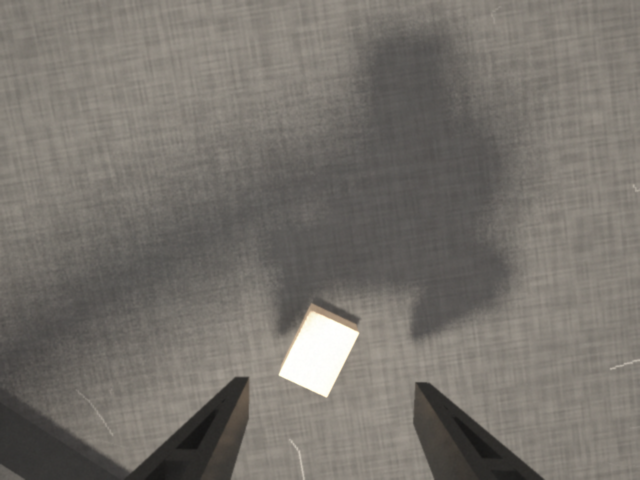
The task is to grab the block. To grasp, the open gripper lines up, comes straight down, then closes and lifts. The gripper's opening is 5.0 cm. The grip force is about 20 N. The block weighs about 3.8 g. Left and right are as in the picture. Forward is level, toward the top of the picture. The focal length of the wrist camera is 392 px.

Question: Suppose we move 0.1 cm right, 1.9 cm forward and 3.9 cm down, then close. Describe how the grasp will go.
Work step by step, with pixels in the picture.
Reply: Open fingertips: (267, 303) and (393, 307)
Their height above the table: 0.5 cm
Way in: clear.
The fingers overlap it by 0.6 cm from their tips.
They meet a corner or a slope.
That's too steep for friction to hold.
Answer: It slips out as the fingers close.

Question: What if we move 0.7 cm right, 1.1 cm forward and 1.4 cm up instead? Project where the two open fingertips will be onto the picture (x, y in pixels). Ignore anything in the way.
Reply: (264, 382) and (453, 388)

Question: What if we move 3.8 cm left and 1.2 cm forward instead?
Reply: (123, 359) and (289, 365)

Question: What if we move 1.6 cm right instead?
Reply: (300, 397) and (465, 402)

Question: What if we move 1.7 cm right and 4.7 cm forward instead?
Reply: (304, 242) and (474, 247)
